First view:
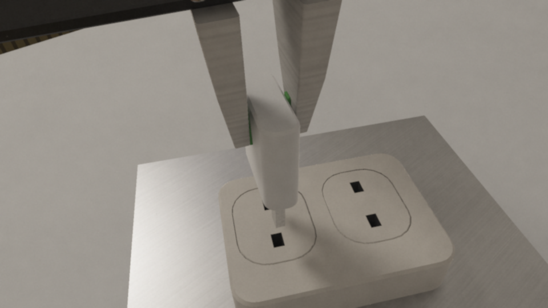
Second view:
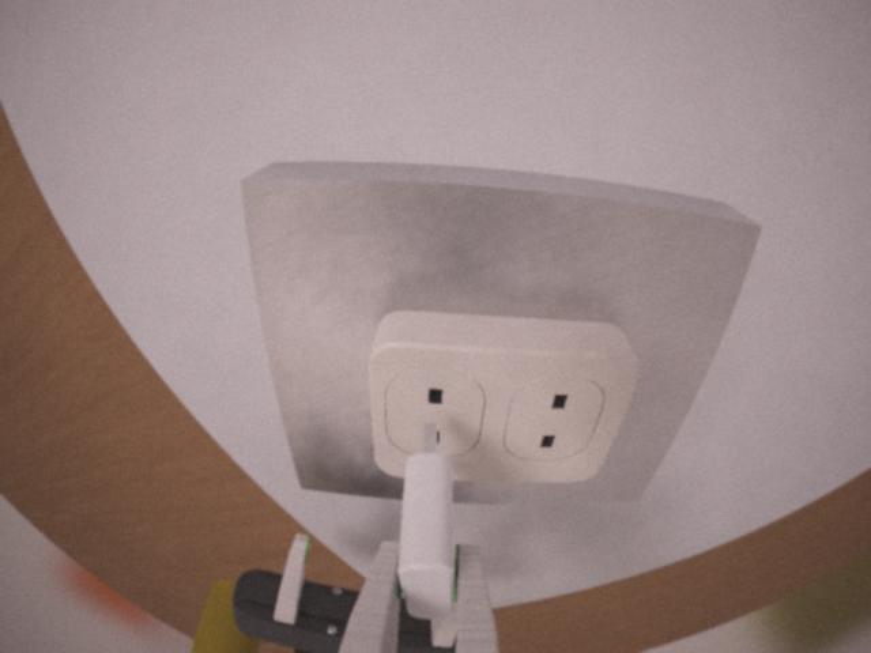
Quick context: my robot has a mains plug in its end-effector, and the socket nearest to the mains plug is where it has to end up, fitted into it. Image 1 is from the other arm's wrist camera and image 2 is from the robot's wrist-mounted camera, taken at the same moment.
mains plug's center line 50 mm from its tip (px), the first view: (267, 112)
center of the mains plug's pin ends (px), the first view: (271, 203)
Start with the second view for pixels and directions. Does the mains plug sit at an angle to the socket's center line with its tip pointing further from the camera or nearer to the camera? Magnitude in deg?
0°
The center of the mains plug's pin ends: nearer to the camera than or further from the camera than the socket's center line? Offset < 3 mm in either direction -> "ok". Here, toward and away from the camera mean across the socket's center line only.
ok
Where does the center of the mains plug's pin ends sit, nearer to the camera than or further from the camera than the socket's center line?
further
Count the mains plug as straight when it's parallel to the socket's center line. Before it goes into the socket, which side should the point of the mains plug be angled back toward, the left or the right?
It should be angled back toward the right.
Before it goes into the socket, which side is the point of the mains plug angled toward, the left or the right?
It's angled toward the left.
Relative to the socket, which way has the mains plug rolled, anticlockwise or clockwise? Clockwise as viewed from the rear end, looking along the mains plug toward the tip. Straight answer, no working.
anticlockwise
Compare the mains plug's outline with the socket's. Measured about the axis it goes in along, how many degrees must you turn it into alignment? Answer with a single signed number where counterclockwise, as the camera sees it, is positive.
-4 degrees
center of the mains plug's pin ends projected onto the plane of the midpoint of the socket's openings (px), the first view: (273, 223)
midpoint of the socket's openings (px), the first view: (272, 221)
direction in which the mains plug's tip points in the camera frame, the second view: [-0.01, -0.51, 0.86]
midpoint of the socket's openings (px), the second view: (434, 417)
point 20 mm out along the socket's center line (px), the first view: (270, 192)
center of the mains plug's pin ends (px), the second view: (431, 450)
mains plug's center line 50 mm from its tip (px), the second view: (429, 579)
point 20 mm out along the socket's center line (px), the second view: (431, 458)
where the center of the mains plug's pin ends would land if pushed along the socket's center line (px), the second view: (433, 420)
